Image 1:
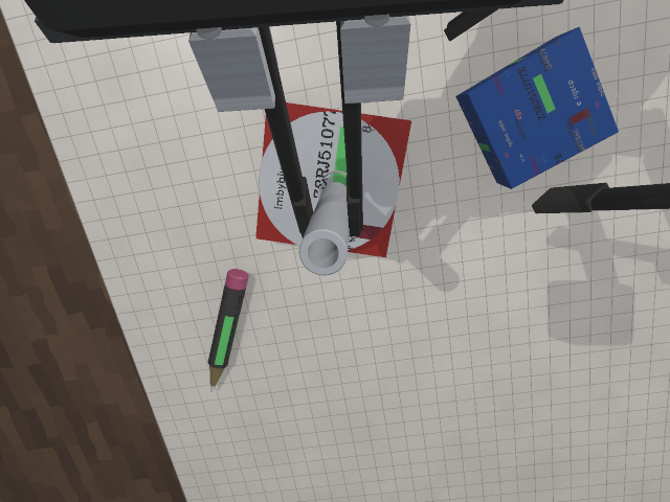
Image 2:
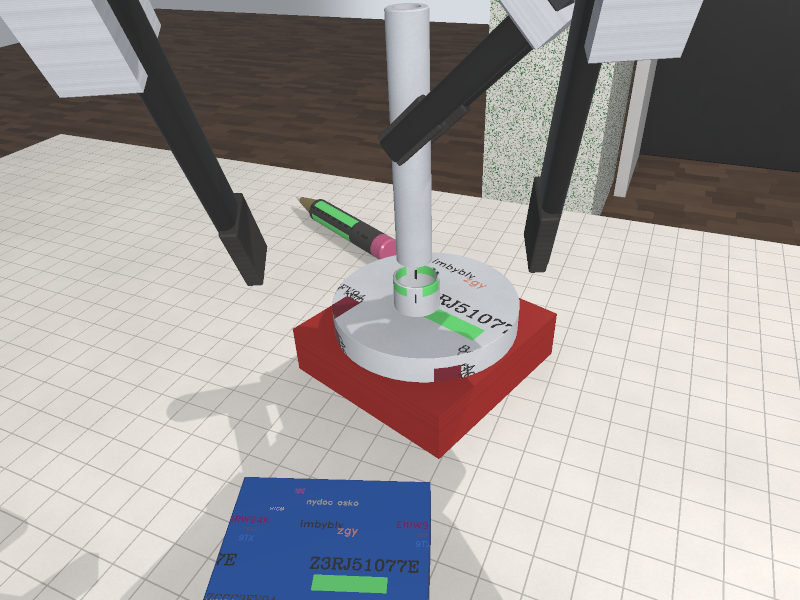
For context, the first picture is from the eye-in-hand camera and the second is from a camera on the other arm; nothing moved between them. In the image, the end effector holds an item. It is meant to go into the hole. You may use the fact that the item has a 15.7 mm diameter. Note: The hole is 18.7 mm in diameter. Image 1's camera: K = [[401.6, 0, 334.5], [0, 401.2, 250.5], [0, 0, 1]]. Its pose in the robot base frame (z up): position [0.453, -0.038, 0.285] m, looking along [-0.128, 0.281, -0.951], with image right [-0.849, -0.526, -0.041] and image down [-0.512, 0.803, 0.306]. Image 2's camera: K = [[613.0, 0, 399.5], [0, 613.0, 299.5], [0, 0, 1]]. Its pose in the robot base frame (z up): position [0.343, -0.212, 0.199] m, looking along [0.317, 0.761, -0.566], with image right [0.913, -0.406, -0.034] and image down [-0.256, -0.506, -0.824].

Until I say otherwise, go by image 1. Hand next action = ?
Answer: It's lined up and straight, so slide it straight in.
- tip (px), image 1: (335, 196)
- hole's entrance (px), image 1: (336, 191)
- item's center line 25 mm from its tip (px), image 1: (333, 205)
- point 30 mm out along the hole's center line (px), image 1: (333, 201)
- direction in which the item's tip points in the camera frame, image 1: [0.04, -0.31, 0.95]
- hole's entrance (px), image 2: (416, 275)
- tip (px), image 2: (414, 258)
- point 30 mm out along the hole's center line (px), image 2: (415, 214)
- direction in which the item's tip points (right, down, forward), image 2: [0.04, 0.83, 0.56]
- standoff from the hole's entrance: 9 mm
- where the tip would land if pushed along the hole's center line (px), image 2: (414, 275)
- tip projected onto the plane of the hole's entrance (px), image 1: (336, 193)
